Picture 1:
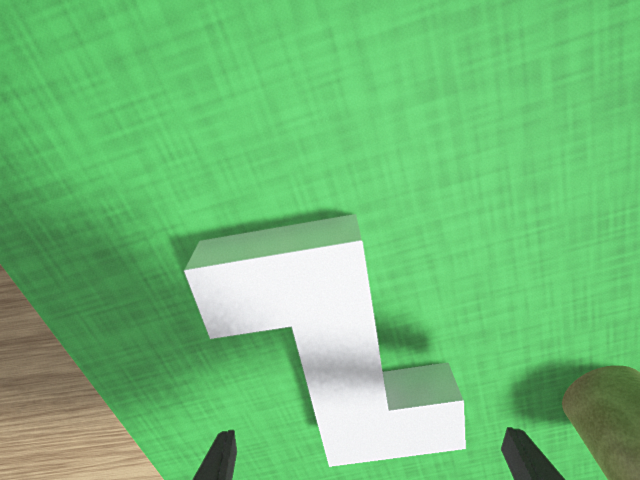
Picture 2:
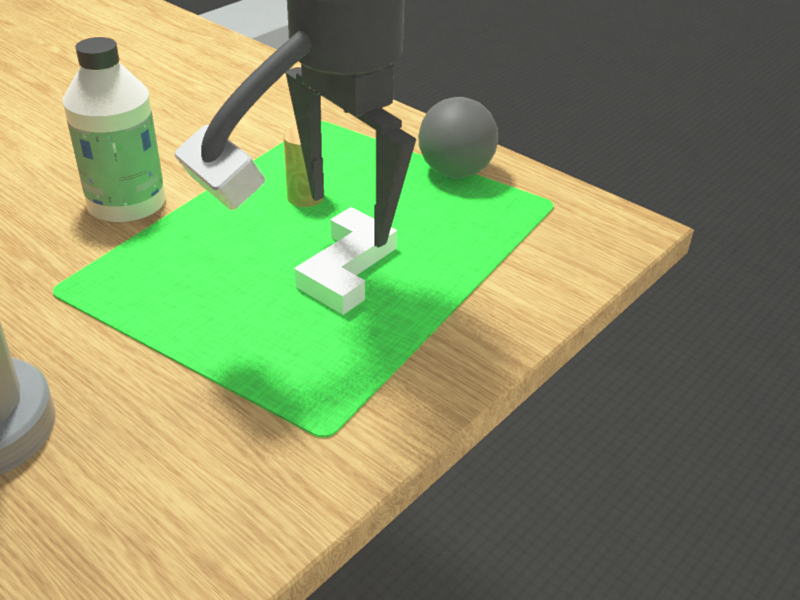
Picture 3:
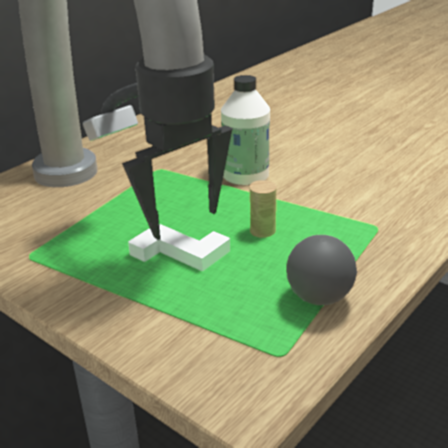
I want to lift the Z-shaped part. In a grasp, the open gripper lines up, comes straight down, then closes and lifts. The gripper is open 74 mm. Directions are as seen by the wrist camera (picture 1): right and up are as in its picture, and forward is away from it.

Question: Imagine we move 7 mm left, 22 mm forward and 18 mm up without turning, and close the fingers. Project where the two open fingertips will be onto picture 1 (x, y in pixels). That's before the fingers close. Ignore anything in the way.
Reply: (228, 352) and (453, 350)

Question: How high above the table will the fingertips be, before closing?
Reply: 9 mm

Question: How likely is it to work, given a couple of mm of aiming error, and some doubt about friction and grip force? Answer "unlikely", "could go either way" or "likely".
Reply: likely
